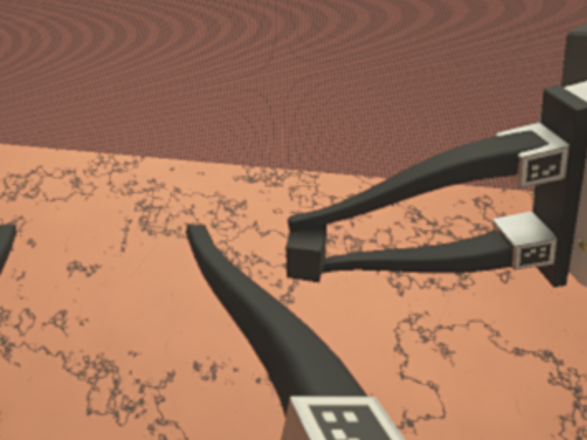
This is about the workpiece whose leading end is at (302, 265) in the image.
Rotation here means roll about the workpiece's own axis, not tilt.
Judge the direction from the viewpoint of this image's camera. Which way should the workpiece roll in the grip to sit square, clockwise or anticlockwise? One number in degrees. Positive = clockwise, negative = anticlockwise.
-10
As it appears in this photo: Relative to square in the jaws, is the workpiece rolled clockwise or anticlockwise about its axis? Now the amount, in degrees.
clockwise, 10°
